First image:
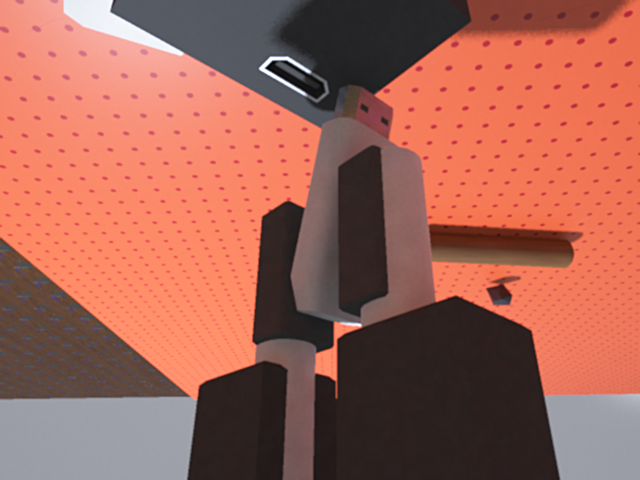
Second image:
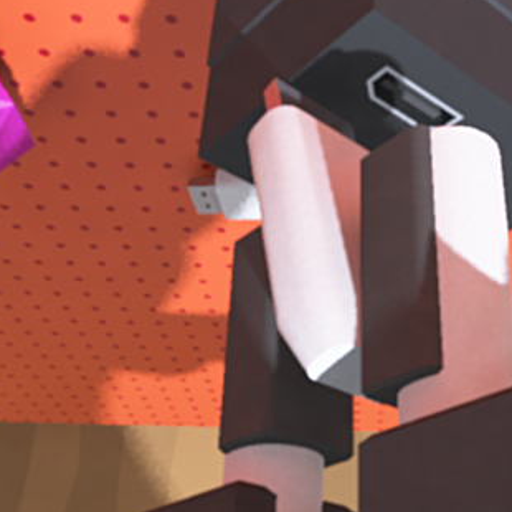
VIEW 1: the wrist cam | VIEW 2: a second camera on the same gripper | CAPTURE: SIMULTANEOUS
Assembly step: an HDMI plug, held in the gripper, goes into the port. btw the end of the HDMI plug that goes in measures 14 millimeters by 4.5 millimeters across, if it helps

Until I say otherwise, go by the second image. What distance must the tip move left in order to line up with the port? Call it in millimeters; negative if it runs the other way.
-15
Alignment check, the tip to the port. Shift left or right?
right
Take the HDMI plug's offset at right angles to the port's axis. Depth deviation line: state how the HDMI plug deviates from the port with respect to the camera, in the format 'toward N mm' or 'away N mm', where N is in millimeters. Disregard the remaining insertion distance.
toward 2 mm
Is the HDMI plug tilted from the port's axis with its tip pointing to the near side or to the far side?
far side
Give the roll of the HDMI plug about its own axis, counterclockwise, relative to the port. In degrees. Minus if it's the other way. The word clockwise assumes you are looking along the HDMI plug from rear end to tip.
-1
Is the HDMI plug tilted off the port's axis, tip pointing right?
no
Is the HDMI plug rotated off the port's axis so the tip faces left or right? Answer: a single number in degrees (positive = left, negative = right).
11
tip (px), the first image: [370, 99]
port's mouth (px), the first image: [298, 78]
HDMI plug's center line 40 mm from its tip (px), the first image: [337, 280]
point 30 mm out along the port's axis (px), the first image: [296, 196]
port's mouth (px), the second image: [410, 103]
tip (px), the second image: [304, 111]
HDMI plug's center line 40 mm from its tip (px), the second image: [355, 323]
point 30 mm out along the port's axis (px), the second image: [413, 279]
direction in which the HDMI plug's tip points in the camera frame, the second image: [-0.16, -0.72, 0.67]
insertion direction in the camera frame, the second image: [0.04, -0.87, 0.50]
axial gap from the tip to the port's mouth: 4 mm
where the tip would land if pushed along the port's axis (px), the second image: [305, 89]
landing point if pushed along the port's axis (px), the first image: [369, 85]
